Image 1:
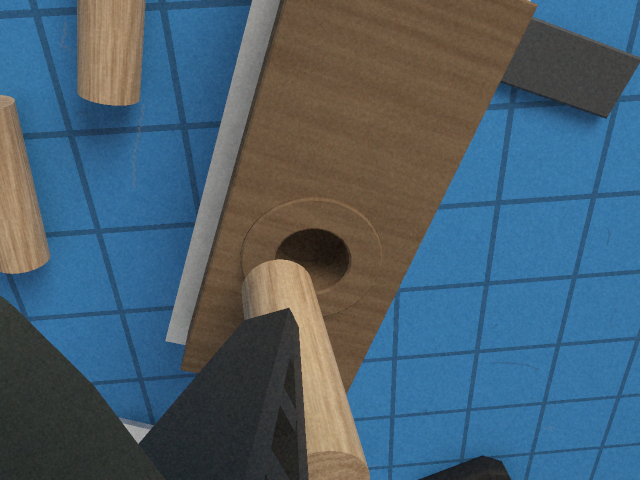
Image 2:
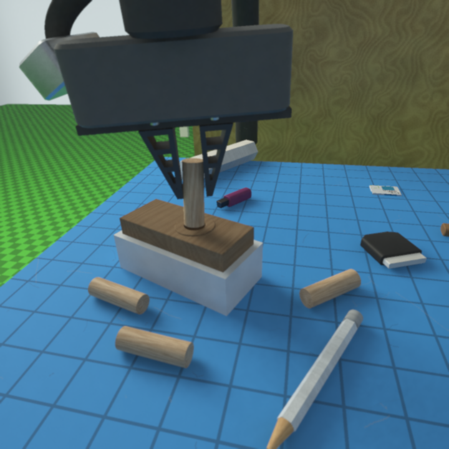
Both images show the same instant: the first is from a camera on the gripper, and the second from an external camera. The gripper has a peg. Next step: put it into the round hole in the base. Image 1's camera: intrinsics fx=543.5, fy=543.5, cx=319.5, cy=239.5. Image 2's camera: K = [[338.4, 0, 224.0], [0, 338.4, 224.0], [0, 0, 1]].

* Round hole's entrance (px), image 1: (312, 262)
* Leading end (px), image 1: (277, 289)
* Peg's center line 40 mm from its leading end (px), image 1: (310, 454)
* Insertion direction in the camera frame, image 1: [-0.07, -0.51, 0.86]
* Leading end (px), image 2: (194, 223)
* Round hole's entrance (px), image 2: (195, 224)
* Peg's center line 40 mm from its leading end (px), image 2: (193, 168)
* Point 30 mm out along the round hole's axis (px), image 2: (192, 187)
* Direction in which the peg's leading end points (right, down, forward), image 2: [-0.01, 0.92, 0.39]
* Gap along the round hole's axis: 5 mm
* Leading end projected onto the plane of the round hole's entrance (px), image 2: (195, 230)
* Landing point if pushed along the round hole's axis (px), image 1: (277, 274)

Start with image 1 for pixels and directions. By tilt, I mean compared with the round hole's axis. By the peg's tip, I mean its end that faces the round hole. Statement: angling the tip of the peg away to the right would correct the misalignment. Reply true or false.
true

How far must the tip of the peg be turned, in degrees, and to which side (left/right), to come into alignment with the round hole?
6 degrees, right

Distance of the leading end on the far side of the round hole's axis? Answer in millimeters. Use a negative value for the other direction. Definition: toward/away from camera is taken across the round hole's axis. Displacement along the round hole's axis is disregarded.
+2
